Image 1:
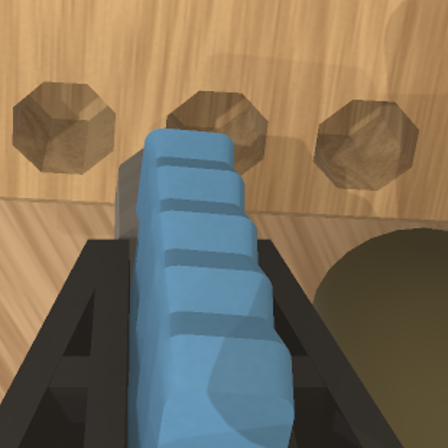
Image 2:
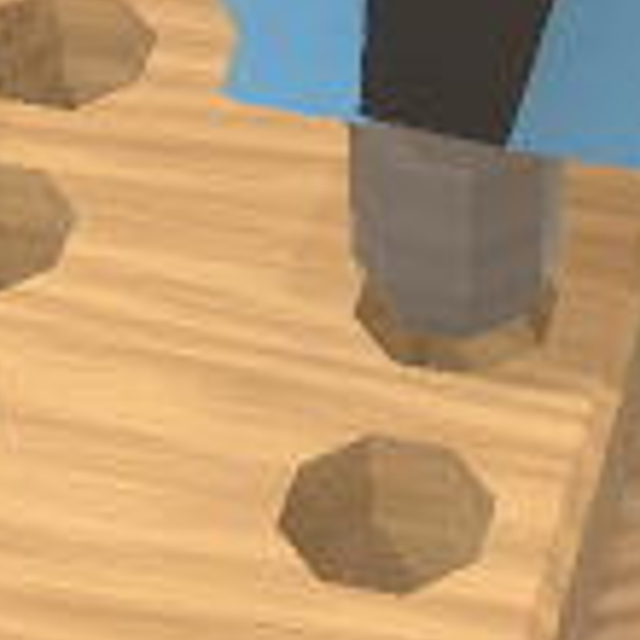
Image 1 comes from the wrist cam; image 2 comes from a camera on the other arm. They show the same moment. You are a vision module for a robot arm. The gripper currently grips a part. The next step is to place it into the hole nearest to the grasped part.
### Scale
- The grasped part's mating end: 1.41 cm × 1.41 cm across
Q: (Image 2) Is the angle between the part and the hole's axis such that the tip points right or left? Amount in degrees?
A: Right, 1°
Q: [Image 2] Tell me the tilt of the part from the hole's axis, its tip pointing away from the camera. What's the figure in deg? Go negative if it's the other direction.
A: -1
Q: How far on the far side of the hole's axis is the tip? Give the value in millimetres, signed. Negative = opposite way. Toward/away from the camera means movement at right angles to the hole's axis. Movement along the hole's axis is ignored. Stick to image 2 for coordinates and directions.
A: -7.6
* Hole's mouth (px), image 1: x=215, y=137
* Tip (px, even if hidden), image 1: x=166, y=173
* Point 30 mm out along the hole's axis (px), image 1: x=237, y=260
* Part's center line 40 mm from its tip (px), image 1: x=188, y=382
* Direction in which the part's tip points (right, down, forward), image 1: [-0.03, -0.34, 0.94]
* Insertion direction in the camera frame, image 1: [-0.01, -0.36, 0.93]
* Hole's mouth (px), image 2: x=456, y=302
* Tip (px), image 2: x=456, y=290
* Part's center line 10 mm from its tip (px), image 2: x=456, y=181
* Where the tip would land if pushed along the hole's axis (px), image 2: x=455, y=372
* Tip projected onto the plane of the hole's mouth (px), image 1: x=165, y=144
